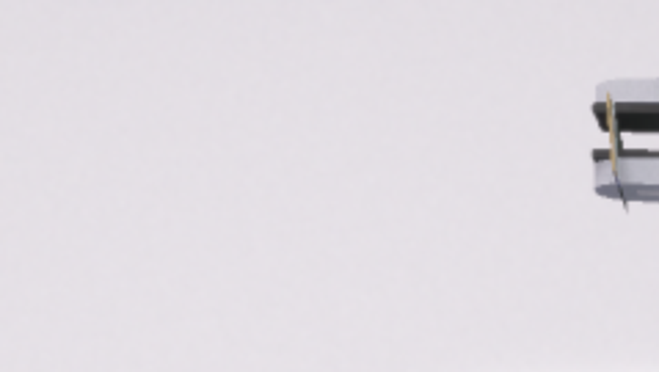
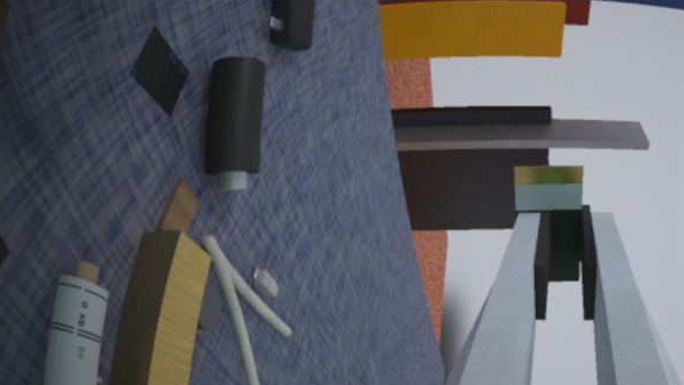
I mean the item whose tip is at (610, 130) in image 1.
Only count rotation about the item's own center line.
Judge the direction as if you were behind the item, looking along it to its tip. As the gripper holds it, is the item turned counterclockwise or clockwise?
Clockwise
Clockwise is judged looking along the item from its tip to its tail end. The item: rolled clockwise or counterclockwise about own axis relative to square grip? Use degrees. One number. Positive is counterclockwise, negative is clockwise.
4.9
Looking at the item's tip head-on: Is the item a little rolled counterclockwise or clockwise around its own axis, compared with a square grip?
Counterclockwise
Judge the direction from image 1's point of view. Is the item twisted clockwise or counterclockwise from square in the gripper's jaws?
Counterclockwise
